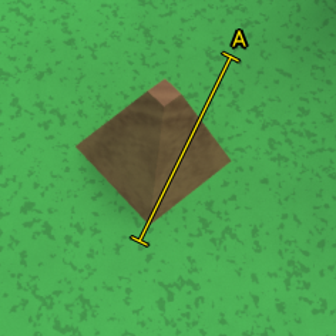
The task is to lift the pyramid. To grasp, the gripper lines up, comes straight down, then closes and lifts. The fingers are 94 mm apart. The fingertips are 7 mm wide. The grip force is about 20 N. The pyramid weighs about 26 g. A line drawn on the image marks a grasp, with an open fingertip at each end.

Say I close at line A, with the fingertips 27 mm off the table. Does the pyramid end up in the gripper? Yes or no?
No
